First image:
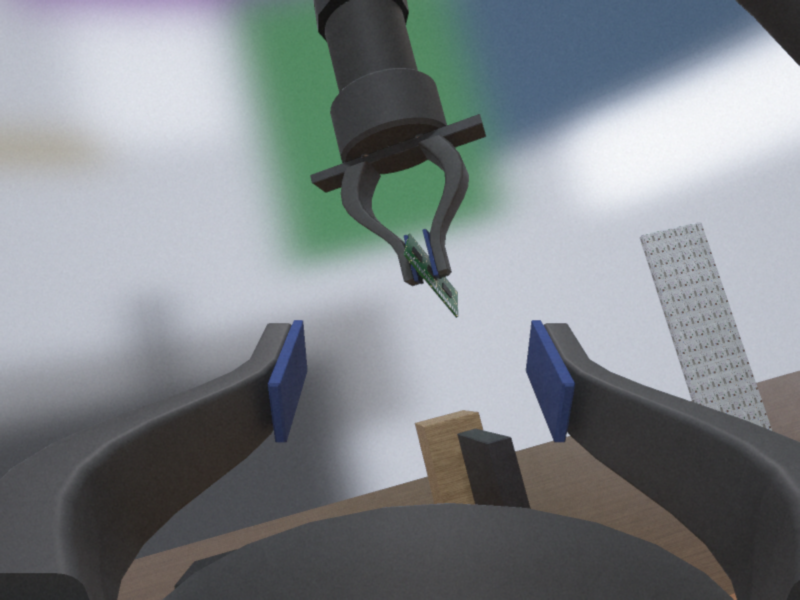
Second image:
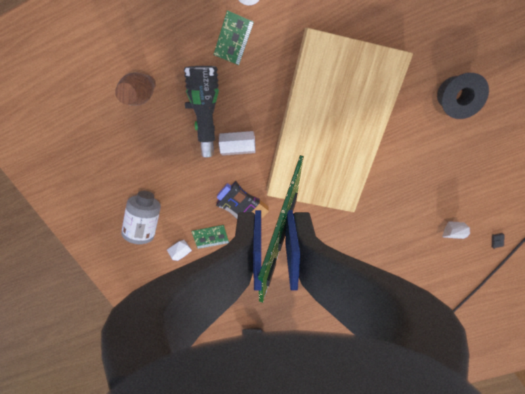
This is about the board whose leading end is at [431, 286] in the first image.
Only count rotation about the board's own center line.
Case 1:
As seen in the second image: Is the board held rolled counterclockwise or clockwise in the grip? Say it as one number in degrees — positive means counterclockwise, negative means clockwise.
-18

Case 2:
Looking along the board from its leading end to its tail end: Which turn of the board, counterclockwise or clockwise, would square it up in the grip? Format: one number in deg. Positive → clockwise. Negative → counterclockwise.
18
